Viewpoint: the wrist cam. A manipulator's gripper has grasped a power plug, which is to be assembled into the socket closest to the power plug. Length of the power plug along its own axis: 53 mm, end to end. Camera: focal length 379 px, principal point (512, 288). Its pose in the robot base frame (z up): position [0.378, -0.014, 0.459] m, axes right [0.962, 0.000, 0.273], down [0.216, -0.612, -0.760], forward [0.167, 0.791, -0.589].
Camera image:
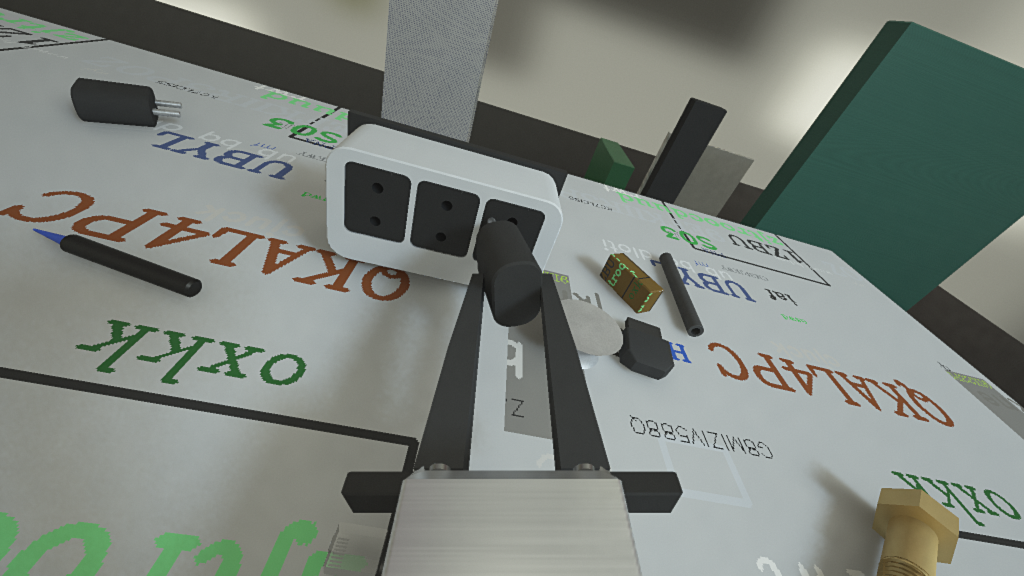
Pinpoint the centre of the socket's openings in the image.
(507, 237)
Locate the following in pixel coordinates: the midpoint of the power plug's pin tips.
(491, 236)
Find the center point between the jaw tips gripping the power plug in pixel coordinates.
(511, 280)
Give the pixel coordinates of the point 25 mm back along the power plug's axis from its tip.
(502, 261)
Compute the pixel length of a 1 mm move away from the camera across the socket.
1.6
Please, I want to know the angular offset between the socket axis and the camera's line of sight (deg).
30
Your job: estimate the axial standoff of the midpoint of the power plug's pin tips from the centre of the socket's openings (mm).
0.6
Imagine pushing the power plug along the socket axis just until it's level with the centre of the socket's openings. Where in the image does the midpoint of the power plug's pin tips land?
(491, 236)
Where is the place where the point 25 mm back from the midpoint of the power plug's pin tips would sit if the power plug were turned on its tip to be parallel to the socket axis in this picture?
(489, 262)
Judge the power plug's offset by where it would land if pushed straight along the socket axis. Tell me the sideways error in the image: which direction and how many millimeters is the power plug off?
Left, 8.6 mm
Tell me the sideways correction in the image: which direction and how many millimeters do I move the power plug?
Right, 8.6 mm
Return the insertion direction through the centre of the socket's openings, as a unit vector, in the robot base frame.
[0.00, 1.00, 0.00]
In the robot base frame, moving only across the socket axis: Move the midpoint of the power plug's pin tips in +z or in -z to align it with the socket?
+z
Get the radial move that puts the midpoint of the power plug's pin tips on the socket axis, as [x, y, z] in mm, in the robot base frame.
[8.4, 0.0, 1.5]
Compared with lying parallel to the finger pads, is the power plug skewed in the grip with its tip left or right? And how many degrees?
15° left
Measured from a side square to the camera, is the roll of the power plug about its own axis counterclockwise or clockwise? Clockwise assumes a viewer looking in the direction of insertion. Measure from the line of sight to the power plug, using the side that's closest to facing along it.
Clockwise
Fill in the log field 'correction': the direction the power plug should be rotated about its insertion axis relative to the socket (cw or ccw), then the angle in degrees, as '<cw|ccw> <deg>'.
cw 16
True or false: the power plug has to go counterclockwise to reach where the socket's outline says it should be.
False.
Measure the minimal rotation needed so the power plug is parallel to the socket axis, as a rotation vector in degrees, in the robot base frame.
[4, 0, -14]
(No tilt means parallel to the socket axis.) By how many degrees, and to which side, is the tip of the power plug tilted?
15° to the left
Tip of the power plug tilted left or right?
Left
